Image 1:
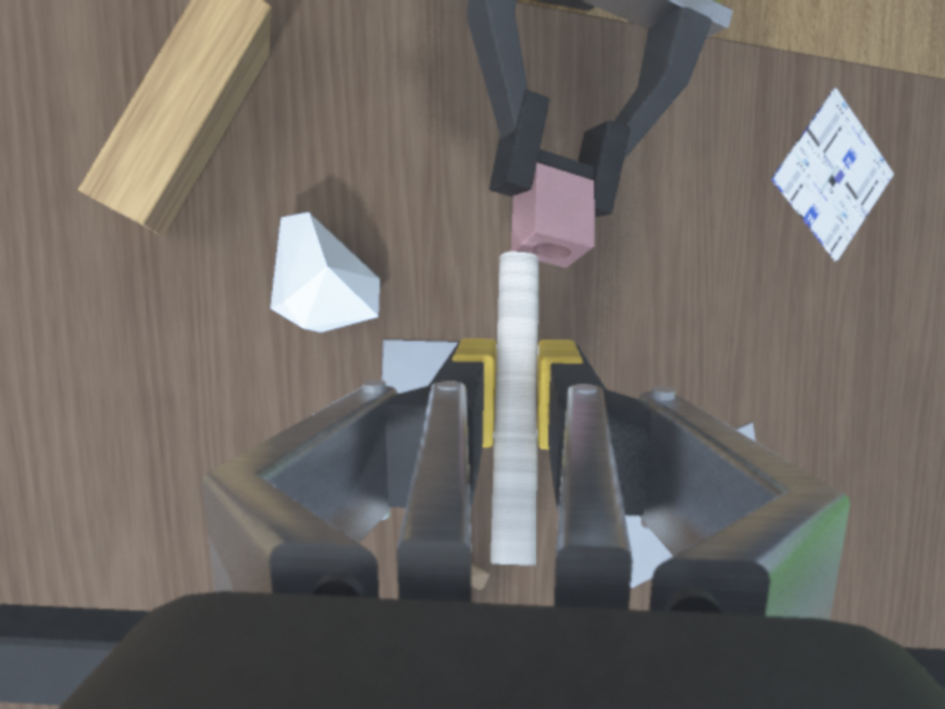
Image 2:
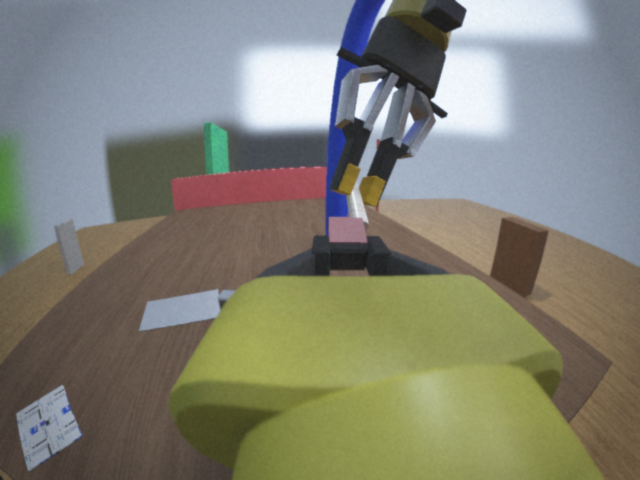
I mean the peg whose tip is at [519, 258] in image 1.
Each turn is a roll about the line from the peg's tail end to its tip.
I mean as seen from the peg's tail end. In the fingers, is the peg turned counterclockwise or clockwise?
clockwise
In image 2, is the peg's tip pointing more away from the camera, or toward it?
toward
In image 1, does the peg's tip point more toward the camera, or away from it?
away
